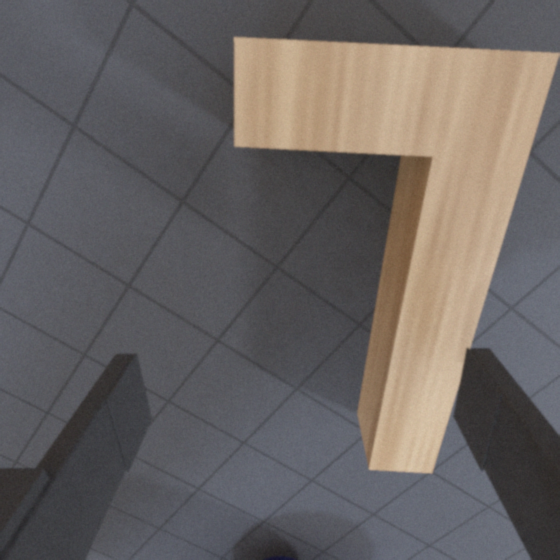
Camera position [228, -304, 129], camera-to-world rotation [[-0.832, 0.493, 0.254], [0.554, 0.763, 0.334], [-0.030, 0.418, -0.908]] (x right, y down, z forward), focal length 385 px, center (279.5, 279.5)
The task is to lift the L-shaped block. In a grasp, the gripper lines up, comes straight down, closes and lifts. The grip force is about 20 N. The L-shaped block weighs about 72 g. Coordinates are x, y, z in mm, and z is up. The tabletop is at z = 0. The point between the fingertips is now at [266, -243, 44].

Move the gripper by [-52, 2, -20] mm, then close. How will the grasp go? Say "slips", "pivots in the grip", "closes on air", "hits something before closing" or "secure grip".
secure grip

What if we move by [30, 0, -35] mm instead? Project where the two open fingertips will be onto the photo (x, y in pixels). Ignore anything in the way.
[117, 360] and [345, 356]

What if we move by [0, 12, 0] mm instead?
[173, 415] and [476, 412]

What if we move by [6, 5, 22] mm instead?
[109, 472] and [481, 471]
